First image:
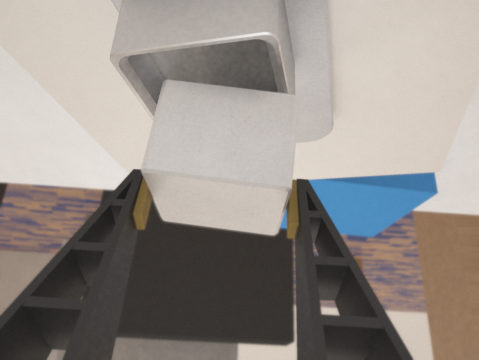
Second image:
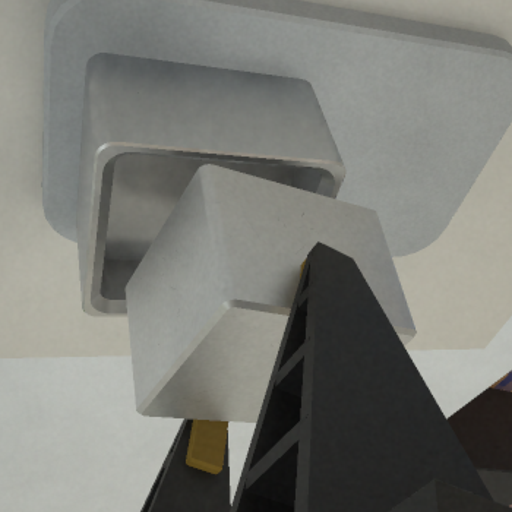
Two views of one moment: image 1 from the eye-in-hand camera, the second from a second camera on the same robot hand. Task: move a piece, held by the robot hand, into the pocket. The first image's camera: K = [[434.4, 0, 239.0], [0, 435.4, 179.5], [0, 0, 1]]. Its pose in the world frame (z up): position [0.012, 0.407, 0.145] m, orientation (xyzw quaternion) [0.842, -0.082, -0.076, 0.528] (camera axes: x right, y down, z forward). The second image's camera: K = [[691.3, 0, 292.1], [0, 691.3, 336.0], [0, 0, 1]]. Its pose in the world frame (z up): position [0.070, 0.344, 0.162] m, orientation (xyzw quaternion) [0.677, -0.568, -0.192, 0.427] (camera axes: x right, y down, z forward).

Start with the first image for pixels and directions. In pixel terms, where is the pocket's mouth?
[212, 97]
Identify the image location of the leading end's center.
[231, 122]
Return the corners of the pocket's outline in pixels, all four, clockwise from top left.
[123, 62], [265, 44], [284, 127], [173, 136]
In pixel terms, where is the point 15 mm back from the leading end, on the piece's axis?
[223, 169]
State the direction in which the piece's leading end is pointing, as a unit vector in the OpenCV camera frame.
[0.13, -0.90, 0.41]
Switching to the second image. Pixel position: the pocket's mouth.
[207, 246]
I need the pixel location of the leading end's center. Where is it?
[248, 249]
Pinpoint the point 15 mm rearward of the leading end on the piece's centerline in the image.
[262, 318]
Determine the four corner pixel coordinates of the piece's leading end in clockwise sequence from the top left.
[204, 162], [374, 210], [280, 311], [127, 286]
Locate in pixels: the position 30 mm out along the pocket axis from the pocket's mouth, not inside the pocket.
[236, 379]
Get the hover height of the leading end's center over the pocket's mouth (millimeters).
5
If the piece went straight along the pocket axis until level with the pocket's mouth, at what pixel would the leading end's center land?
[243, 230]
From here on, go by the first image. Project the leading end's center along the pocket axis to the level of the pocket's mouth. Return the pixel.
[232, 108]
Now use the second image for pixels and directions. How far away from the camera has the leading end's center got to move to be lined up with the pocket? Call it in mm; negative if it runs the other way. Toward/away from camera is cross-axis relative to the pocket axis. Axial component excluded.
2
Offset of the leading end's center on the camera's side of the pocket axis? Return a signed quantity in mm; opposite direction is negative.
2
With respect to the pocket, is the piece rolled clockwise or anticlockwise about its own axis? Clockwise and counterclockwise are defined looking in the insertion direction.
clockwise
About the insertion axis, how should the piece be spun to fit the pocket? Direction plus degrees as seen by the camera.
CCW 14°
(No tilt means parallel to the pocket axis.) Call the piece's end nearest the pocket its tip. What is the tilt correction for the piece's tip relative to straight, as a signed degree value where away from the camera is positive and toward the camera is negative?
+5°
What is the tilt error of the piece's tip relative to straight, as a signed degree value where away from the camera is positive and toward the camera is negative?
-5°
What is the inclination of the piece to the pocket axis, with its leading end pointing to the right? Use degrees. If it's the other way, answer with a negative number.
2
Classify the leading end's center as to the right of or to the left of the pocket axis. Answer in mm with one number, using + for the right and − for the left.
7
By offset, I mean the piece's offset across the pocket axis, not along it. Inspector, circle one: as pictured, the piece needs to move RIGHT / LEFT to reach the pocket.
Left
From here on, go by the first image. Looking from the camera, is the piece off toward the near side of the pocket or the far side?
Far side
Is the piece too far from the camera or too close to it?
Too far from the camera, by 4 mm.
